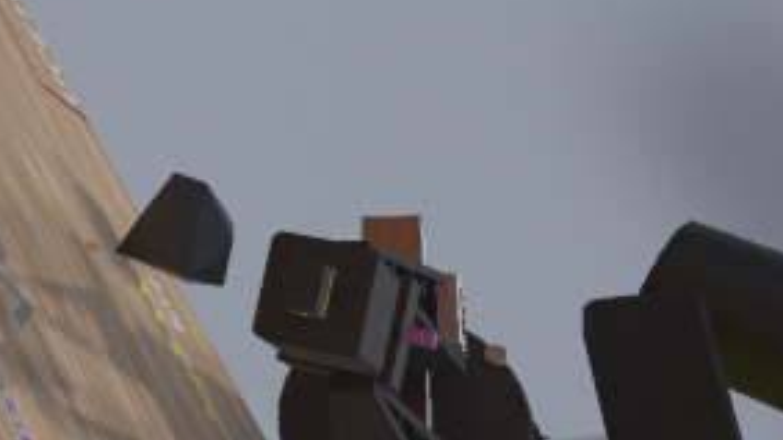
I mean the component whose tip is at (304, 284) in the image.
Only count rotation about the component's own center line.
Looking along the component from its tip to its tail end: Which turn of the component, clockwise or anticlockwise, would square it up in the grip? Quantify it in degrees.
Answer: anticlockwise, 13°

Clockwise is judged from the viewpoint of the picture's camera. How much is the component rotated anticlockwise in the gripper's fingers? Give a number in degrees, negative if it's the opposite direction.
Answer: -13

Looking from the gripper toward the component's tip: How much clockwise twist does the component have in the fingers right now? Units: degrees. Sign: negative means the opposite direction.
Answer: -13
